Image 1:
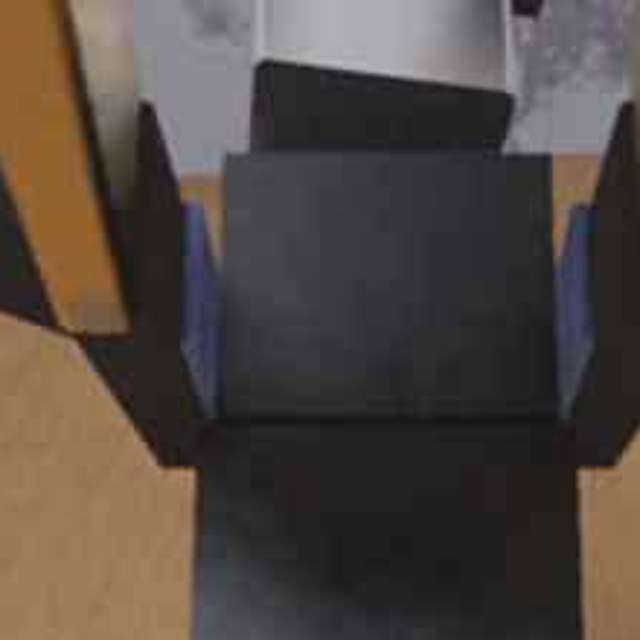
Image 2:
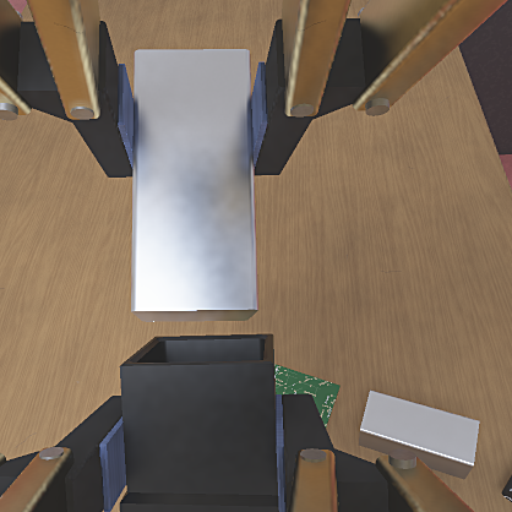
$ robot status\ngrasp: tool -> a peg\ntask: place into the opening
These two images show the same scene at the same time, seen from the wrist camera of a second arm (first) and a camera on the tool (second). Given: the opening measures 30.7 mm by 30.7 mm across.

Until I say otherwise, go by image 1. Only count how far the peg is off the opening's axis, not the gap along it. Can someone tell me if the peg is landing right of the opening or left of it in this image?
It's landing left of it.
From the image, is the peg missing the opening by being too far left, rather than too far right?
Yes
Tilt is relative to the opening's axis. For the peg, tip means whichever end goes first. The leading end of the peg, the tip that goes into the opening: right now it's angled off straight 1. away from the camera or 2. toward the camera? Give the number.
2
